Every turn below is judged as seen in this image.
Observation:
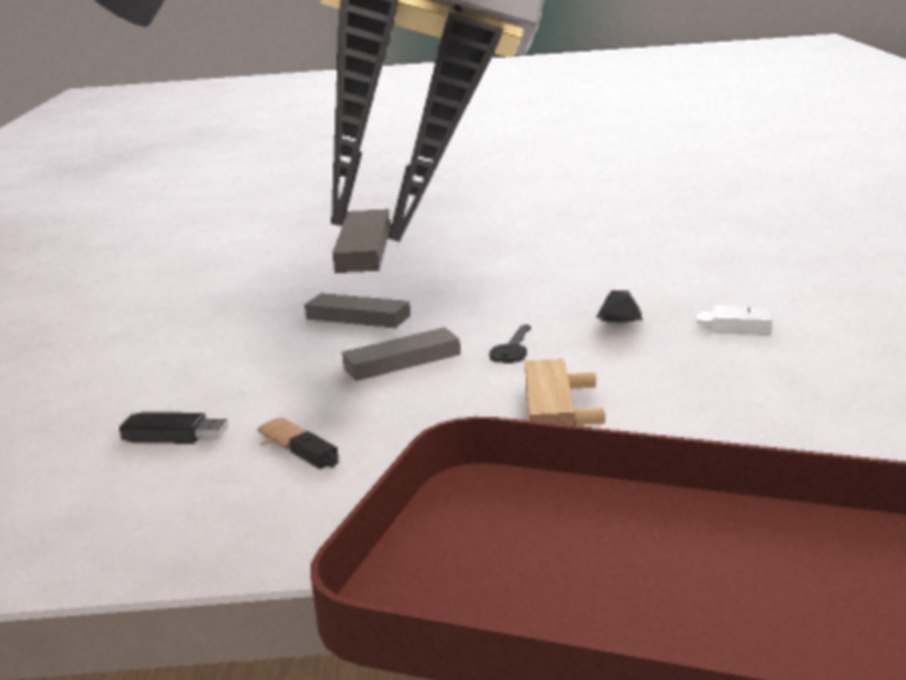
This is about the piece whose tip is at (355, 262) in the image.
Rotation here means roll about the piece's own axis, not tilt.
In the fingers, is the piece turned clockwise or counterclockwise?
counterclockwise
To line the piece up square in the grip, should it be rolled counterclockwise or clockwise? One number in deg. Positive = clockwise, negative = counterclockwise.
19.7
